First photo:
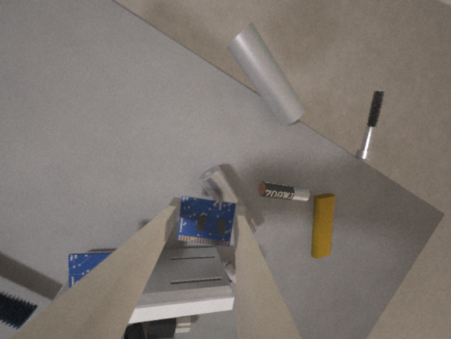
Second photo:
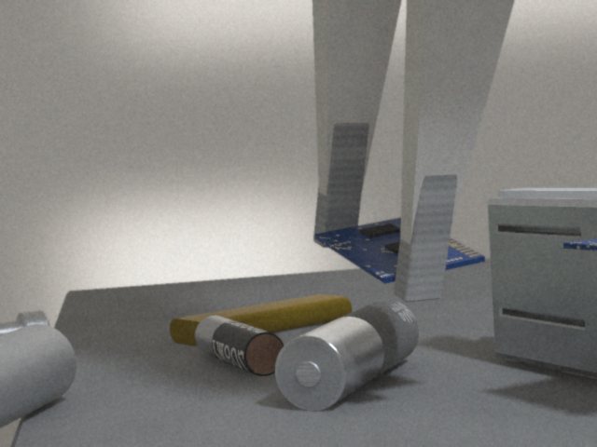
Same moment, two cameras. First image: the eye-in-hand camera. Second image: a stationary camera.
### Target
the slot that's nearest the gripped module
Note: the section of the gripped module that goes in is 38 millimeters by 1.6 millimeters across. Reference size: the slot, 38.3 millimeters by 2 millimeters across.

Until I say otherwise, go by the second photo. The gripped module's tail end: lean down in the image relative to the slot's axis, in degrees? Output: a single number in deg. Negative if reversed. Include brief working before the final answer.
Leading end at (445, 237)
30 mm back along its center line: (354, 256)
If it were straight, that would be at (354, 247)
The difference has a component of 9.0 px down in the image
At about 3.65 px/mm, that's 9.0 / 3.65 = 2.5 mm
Its tail end leans asin(2.5 / 30) = 5° that way, so its leading end points up in the image
Final answer: 5
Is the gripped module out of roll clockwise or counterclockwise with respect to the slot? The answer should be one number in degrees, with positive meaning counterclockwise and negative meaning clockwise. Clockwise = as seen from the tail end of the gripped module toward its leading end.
-16
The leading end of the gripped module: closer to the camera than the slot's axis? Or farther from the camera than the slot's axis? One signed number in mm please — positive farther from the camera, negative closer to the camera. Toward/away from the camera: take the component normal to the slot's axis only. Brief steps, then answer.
The second photo: leading end at (445, 237), slot at (536, 230)
The first photo: leading end at (203, 243), slot at (197, 280)
Let g be the gap along the axis, d the offset away from the second photo's camera, and s the offset downward in the second photo
s ≈ -0.9 mm
In the second photo it looks 25.3 mm out along the axis: 0.78 g + 0.62 d = 25.3
In the first photo it looks 0.8 mm across the axis (right is positive): 0.95 d - 0.32 s = 0.8
Solving: g = 32.0 mm, d = 0.5 mm
Final answer: 0.5
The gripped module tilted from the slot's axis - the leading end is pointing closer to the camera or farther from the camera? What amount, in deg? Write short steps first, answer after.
Leading end at (445, 237)
30 mm back along its center line: (354, 256)
If it were straight, that would be at (354, 247)
The difference has a component of 1.6 px farther from the camera
At about 1.82 px/mm, that's 1.6 / 1.82 = 0.9 mm
Its tail end leans asin(0.9 / 30) = 2° that way, so its leading end points closer to the camera
Final answer: Closer, 2°
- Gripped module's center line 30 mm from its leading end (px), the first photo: (208, 202)
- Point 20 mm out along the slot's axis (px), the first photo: (200, 257)
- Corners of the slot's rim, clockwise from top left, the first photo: (170, 281), (221, 277), (221, 279), (170, 283)
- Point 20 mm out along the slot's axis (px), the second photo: (481, 236)
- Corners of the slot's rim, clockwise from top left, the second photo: (496, 225), (579, 229), (579, 236), (496, 231)
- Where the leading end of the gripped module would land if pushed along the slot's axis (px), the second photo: (534, 228)
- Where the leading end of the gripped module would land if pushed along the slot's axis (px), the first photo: (198, 281)
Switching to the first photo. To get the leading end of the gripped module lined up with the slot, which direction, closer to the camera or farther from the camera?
Farther
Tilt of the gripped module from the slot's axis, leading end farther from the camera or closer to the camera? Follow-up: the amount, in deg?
Closer, 5°
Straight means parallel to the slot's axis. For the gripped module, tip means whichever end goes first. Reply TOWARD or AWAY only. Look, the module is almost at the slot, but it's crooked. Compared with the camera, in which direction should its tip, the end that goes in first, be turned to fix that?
AWAY
